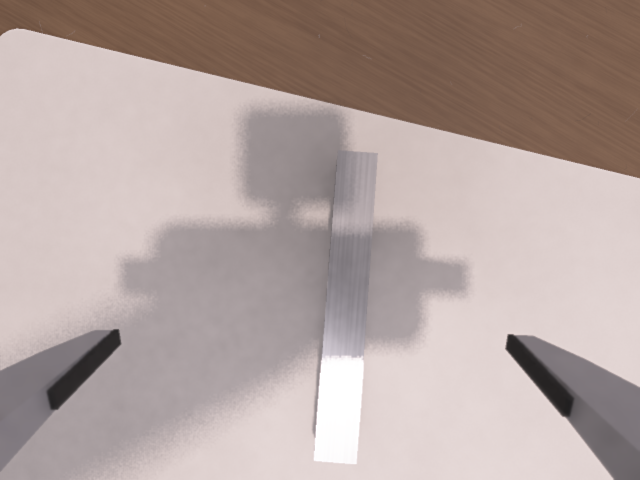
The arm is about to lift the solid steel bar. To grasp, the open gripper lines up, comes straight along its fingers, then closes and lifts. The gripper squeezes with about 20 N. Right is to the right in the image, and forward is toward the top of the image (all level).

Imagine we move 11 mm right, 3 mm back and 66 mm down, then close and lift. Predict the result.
It's held firmly, and lifts cleanly.

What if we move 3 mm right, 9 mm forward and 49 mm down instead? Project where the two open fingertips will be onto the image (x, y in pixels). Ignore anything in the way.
(196, 290) and (451, 293)

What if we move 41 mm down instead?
(181, 315) and (451, 318)

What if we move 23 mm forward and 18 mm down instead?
(155, 252) and (474, 255)
